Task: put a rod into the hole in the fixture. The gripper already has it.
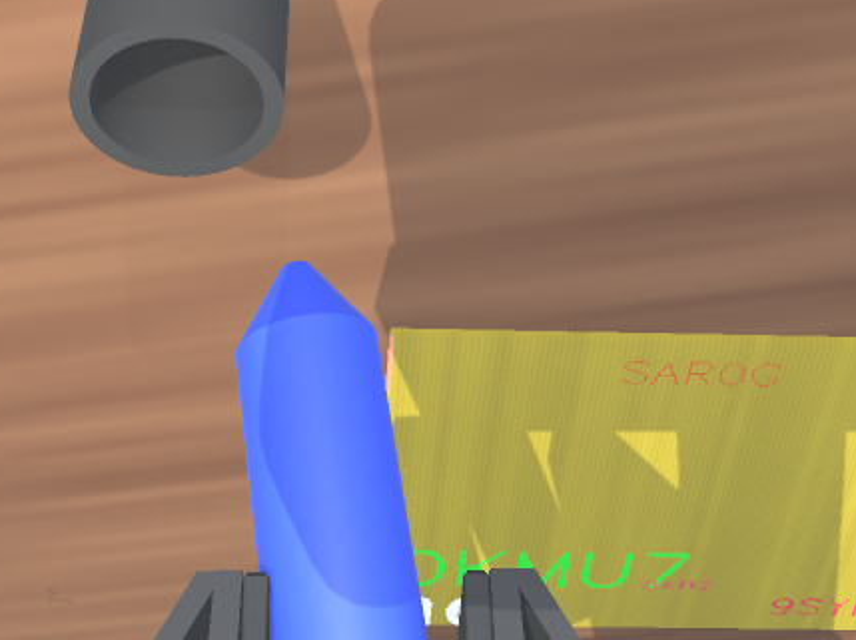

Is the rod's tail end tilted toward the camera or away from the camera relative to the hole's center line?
Away
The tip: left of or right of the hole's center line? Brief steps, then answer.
Tip at (295, 267), hole at (176, 103)
Gap along the axis ≈ 7.1 mm
Pushed straight in, it lands at (299, 186)
Its miss has a component of 128.6 px right
Scale that way ≈ 14.76 px/mm
Offset = 128.6 / 14.76 = 8.7 mm
Answer: Right
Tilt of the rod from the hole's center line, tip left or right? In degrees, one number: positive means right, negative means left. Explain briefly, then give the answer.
Tip at (295, 267)
20 mm back along its center line: (338, 579)
If it were straight, that would be at (284, 547)
The difference has a component of 60.4 px right
At about 17.41 px/mm, that's 60.4 / 17.41 = 3.5 mm
Its tail end leans asin(3.5 / 20) = 10° that way, so its tip points left
Answer: -10
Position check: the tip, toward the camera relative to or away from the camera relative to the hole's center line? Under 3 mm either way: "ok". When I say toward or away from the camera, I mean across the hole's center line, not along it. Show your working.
Tip at (295, 267), hole at (176, 103)
Gap along the axis ≈ 7.1 mm
Pushed straight in, it lands at (299, 186)
Its miss has a component of 75.2 px away from the camera
Scale that way ≈ 10.31 px/mm
Offset = 75.2 / 10.31 = 7.3 mm
Answer: Away
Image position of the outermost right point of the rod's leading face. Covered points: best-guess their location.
(310, 266)
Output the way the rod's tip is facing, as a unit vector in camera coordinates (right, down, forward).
[-0.16, -0.77, 0.62]
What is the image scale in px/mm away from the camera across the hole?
10.8
